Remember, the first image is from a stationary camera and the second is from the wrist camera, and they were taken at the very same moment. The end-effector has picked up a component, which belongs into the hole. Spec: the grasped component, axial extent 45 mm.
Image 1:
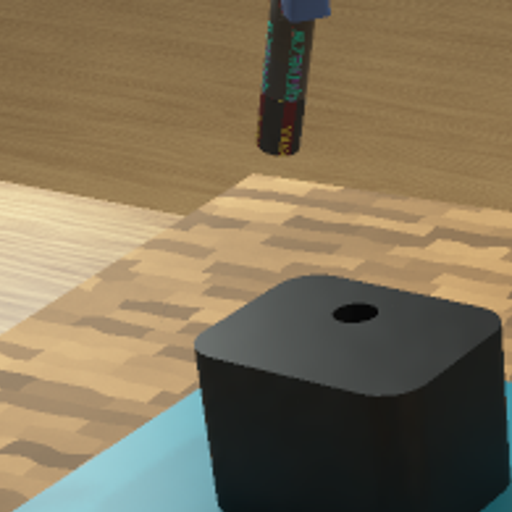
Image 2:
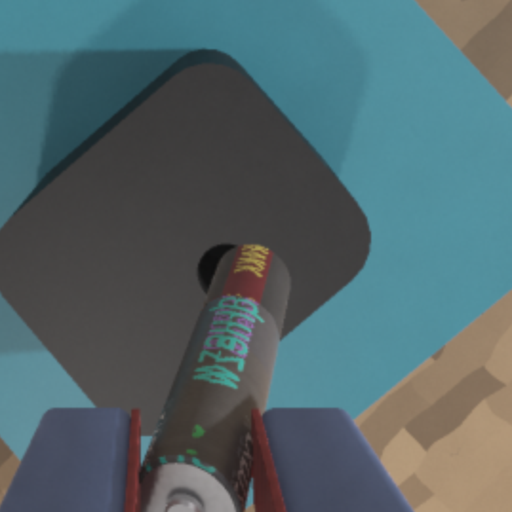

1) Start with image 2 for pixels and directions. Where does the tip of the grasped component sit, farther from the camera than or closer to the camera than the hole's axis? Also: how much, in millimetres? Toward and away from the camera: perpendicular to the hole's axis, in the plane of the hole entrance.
closer, 14 mm
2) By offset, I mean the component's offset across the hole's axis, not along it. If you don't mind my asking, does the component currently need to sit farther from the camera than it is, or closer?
farther
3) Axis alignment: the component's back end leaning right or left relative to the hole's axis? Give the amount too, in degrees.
left, 13°
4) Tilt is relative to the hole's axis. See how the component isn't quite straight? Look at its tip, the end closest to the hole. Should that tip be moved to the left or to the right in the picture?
Left
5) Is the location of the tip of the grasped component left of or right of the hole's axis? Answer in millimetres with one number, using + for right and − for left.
4
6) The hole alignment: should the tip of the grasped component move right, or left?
left
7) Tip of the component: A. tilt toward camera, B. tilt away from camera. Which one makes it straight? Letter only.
B
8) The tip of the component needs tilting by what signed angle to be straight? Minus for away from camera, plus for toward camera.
-8°
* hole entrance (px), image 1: [355, 313]
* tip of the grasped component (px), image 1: [277, 146]
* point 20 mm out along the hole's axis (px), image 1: [348, 237]
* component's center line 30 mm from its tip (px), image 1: [291, 28]
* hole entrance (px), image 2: [226, 273]
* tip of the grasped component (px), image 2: [253, 277]
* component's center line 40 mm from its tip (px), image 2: [195, 478]
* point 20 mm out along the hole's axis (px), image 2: [230, 311]
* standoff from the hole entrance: 45 mm
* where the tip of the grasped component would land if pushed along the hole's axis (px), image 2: [238, 200]
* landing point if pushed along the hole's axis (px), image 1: [297, 319]
